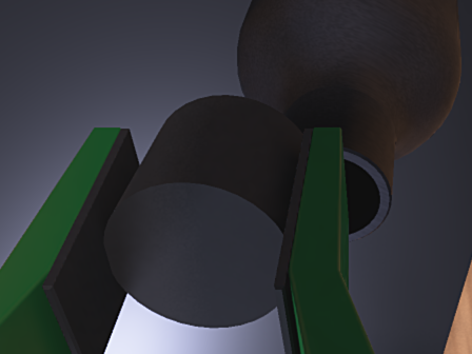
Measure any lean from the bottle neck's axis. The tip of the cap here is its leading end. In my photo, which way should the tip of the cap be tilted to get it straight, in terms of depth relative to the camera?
Toward the camera
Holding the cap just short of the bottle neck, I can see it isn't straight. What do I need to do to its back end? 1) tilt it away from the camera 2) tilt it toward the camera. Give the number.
1
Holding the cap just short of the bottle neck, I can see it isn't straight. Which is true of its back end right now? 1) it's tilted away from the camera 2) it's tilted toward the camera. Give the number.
2
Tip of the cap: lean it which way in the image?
Left
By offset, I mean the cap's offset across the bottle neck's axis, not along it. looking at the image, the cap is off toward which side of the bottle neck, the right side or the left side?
the left side
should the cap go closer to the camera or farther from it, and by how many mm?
farther from the camera, 4.7 mm
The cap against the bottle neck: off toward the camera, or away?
toward the camera
